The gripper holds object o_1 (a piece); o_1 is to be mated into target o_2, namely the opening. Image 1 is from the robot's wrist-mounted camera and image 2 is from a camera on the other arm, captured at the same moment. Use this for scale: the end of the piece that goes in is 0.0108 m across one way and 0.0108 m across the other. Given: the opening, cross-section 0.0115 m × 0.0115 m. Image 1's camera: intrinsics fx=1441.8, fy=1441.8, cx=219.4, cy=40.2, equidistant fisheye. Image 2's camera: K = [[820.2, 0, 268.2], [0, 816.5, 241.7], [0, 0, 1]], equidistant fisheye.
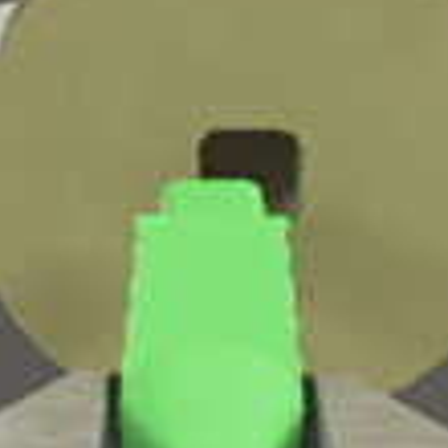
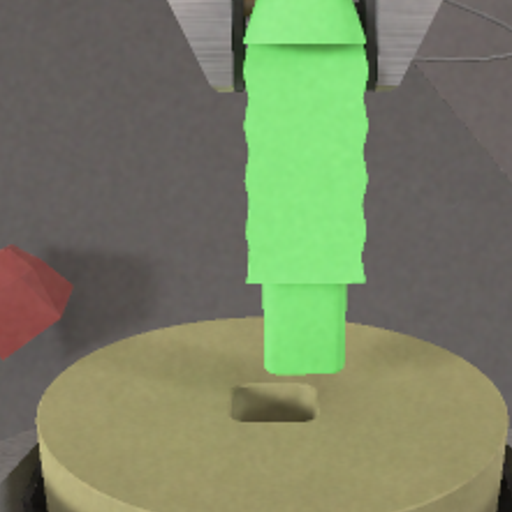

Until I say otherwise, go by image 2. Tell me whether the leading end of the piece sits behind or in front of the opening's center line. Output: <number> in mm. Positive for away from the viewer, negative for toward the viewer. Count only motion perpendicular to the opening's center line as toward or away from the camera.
3.1
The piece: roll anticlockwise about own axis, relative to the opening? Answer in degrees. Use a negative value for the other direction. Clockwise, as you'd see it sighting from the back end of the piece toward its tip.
0
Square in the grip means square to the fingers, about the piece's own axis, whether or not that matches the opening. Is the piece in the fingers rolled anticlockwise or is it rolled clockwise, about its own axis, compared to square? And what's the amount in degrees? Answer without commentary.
0°
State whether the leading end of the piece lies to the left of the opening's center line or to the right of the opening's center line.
right
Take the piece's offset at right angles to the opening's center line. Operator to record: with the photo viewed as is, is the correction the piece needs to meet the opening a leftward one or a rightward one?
Leftward
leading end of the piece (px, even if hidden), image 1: (211, 223)
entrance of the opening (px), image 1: (249, 179)
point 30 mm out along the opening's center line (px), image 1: (253, 317)
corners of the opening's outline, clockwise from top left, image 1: (198, 131), (302, 132), (298, 225), (197, 223)
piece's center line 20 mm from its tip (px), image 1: (211, 317)
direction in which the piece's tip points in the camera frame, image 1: [0.00, -0.34, 0.94]
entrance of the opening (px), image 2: (273, 401)
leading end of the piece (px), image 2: (303, 359)
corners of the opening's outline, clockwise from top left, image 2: (233, 384), (313, 384), (317, 420), (229, 420)
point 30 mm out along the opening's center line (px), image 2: (273, 185)
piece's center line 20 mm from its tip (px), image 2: (303, 218)
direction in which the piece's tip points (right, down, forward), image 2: [0.01, 0.97, 0.25]
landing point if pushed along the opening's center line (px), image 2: (302, 392)
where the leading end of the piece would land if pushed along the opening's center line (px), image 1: (211, 202)
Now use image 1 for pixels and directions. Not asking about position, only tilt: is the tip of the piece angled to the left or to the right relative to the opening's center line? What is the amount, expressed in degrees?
left, 1°
